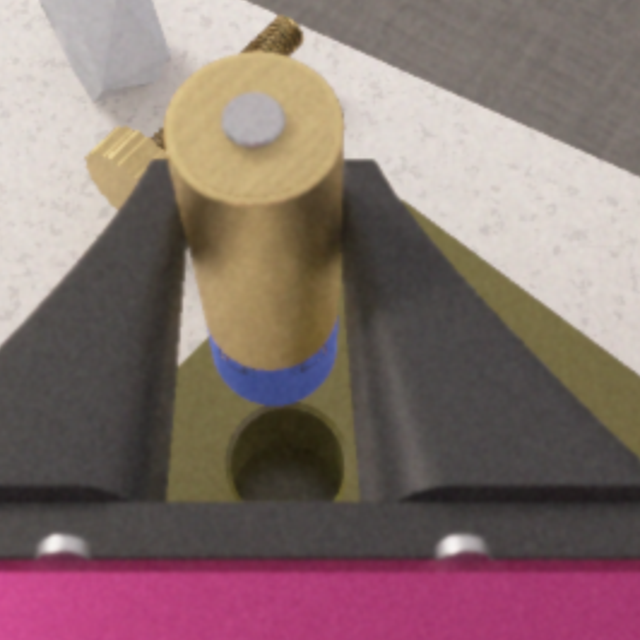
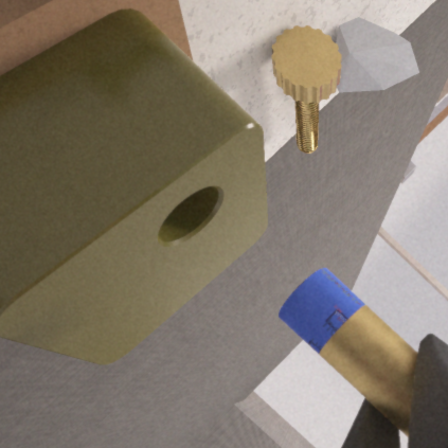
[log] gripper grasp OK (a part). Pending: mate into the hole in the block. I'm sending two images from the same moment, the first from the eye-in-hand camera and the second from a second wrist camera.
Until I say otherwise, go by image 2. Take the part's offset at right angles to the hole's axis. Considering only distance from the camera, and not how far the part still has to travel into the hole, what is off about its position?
It is too far from the camera
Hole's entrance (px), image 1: (287, 462)
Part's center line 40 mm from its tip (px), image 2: (397, 380)
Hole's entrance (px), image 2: (192, 217)
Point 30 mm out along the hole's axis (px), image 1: (290, 402)
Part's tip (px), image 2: (302, 292)
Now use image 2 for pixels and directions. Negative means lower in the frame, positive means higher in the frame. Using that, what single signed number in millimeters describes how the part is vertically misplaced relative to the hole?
+6 mm
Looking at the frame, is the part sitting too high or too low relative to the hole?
Too high
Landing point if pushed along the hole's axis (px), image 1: (273, 425)
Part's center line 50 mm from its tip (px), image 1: (261, 204)
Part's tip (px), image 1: (274, 343)
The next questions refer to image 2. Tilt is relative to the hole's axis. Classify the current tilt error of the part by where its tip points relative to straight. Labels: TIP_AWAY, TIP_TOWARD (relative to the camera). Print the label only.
TIP_AWAY
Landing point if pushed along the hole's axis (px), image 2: (211, 207)
